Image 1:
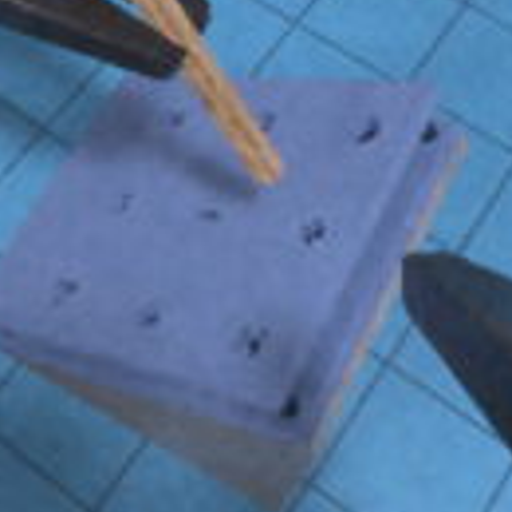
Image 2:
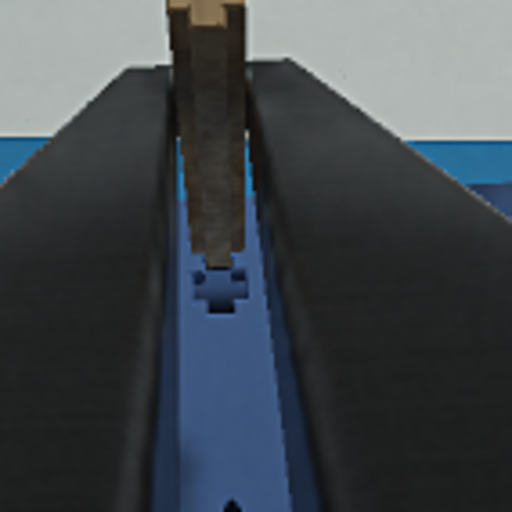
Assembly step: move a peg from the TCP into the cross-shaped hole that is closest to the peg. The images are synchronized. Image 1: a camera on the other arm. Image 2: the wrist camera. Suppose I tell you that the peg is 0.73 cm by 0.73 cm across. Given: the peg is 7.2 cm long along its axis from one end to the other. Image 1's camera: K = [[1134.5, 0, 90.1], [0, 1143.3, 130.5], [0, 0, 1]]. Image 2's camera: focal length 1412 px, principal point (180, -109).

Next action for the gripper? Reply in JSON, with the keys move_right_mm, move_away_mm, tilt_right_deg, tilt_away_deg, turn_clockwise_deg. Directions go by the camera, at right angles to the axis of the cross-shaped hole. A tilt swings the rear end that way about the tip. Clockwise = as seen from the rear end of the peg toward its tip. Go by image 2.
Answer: {"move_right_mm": -0.2, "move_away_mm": 0.0, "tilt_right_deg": 0, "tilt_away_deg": -1, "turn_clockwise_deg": 0}
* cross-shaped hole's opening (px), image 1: (309, 229)
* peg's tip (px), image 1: (270, 174)
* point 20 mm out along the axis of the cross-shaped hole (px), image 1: (274, 178)
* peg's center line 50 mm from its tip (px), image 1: (171, 25)
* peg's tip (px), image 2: (217, 241)
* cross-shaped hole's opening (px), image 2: (219, 286)
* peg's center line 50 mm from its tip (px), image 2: (210, 91)
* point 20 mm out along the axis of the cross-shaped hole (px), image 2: (216, 245)
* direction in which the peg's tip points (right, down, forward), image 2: [0.04, 0.53, 0.85]
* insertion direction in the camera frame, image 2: [0.04, 0.52, 0.86]
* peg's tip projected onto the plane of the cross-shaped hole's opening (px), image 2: (220, 286)
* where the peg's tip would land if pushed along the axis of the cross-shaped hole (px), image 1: (308, 230)
